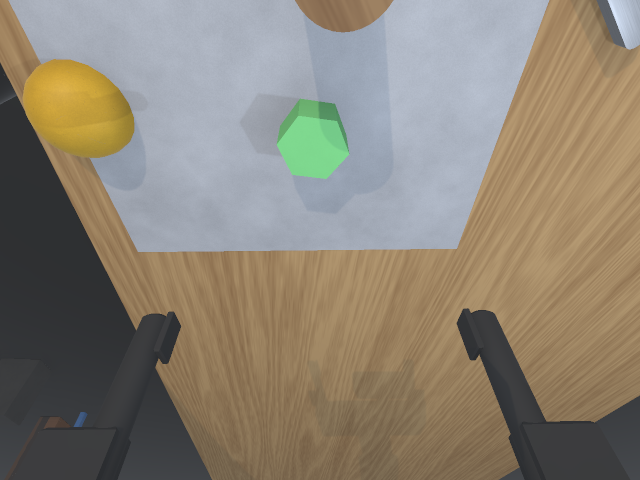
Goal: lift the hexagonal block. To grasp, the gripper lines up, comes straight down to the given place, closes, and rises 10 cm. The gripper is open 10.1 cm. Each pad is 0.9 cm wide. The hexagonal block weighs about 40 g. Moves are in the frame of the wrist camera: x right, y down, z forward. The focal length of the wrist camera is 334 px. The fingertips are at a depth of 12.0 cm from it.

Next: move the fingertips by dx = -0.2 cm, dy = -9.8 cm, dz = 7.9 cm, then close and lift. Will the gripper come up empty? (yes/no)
yes

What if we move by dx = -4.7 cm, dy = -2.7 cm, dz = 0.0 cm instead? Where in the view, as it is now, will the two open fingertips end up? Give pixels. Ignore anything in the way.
(48, 242) and (329, 239)

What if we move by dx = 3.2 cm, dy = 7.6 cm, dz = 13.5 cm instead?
(295, 375) and (427, 374)

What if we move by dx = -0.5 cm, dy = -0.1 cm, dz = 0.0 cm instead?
(163, 315) and (444, 312)

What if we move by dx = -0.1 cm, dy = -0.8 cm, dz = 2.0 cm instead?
(195, 287) and (436, 285)

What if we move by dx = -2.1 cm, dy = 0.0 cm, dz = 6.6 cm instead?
(190, 290) and (372, 288)

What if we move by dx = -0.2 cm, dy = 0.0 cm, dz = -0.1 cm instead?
(170, 319) and (454, 316)

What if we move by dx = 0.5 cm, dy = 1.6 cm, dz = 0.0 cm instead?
(192, 364) and (472, 360)

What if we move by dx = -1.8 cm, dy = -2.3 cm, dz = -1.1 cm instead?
(110, 255) and (418, 252)
